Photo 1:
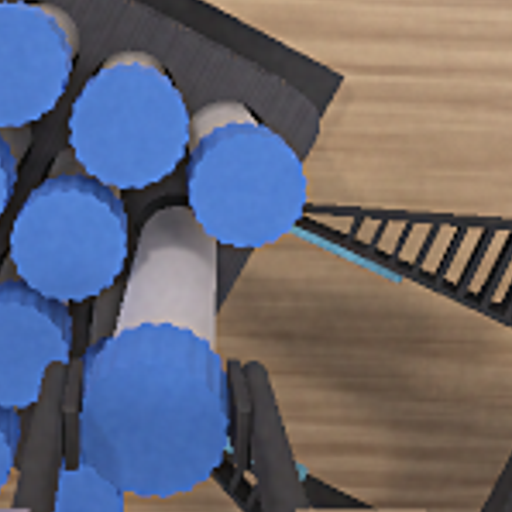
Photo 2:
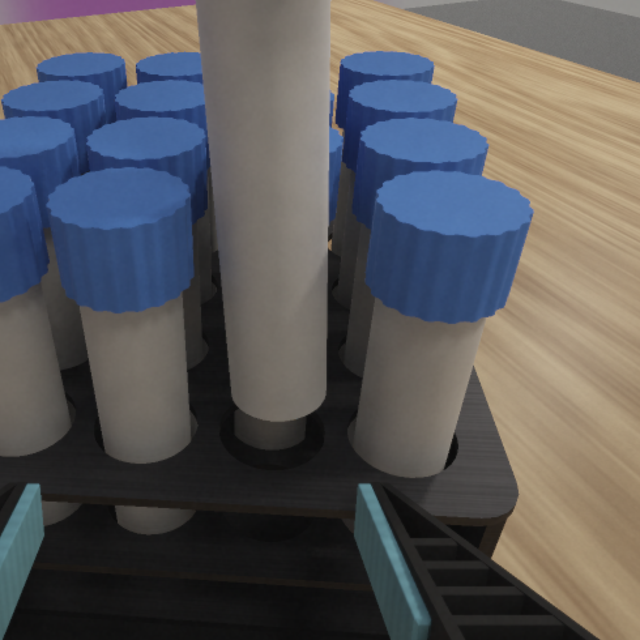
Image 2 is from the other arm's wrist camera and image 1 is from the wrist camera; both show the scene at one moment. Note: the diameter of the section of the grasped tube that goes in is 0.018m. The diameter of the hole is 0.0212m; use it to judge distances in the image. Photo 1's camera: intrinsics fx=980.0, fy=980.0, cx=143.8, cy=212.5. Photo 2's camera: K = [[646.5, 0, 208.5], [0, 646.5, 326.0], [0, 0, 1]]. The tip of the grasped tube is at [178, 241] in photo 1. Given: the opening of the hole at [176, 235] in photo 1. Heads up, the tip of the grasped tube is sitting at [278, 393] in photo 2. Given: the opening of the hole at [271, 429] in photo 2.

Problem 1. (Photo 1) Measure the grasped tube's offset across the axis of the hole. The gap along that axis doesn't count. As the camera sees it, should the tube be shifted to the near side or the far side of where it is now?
the far side
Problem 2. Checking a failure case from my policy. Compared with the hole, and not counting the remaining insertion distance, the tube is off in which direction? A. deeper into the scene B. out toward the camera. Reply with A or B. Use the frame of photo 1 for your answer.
B
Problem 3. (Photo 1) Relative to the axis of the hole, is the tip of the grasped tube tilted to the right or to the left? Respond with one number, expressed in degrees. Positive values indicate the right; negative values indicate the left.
5
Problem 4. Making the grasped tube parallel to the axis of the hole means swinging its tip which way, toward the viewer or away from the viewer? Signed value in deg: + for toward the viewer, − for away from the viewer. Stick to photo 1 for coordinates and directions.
-1
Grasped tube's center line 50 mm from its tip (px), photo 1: [166, 323]
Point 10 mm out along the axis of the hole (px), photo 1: [177, 246]
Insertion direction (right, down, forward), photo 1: [0.00, -0.24, 0.97]
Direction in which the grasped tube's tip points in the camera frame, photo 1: [0.08, -0.28, 0.96]
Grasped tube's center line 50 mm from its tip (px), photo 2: [268, 134]
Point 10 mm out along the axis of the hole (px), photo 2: [273, 392]
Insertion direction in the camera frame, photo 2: [0.03, 0.80, 0.60]
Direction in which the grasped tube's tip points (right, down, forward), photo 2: [0.09, 0.83, 0.55]
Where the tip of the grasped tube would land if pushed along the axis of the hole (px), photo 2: [276, 428]
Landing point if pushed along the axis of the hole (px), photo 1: [176, 231]
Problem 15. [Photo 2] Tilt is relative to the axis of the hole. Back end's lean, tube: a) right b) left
b
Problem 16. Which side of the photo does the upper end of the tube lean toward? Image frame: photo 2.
The left.
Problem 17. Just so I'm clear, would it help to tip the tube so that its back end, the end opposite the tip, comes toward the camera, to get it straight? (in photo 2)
Yes
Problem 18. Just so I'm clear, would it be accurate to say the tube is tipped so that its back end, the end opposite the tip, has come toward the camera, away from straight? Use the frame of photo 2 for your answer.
No
